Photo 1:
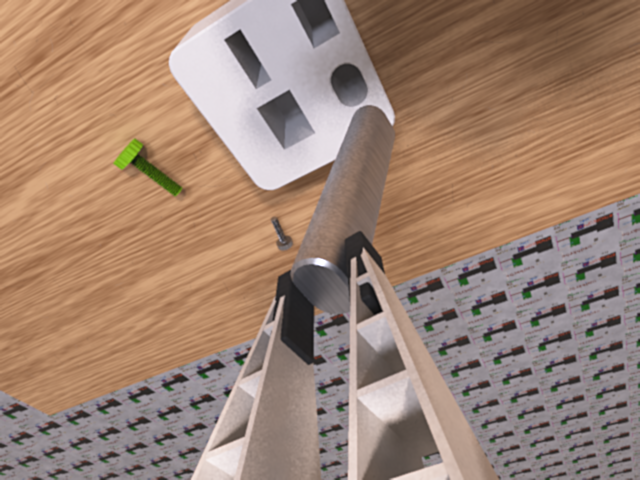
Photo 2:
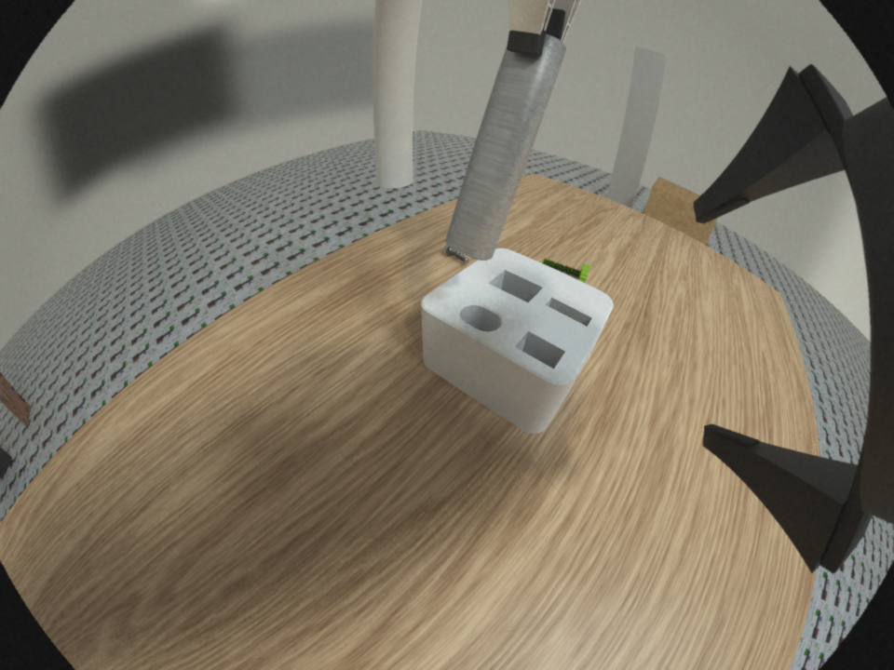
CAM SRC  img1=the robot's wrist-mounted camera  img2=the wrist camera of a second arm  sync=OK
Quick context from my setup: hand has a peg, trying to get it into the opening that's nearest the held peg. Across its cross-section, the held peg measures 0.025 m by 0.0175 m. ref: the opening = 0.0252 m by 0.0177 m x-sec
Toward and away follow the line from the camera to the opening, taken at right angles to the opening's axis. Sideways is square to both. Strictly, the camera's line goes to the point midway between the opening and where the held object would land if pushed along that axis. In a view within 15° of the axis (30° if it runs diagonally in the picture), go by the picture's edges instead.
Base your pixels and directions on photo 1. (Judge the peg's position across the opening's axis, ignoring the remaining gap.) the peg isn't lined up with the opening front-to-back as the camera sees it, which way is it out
back, away from the camera
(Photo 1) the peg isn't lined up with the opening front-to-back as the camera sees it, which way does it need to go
forward, toward the camera
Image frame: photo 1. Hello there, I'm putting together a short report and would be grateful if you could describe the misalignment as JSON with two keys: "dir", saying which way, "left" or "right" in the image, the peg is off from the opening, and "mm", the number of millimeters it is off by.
{"dir": "right", "mm": 5.7}
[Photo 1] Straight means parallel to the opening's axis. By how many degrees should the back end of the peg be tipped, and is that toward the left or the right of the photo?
16°, toward the right.
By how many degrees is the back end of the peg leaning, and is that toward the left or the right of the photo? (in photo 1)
16°, toward the left.
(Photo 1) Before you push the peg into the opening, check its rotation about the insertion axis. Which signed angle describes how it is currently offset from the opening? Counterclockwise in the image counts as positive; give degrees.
+6°
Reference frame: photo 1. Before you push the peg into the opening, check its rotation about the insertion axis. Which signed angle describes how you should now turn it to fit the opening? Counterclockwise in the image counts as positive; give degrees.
-6°
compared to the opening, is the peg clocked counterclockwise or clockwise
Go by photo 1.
counterclockwise
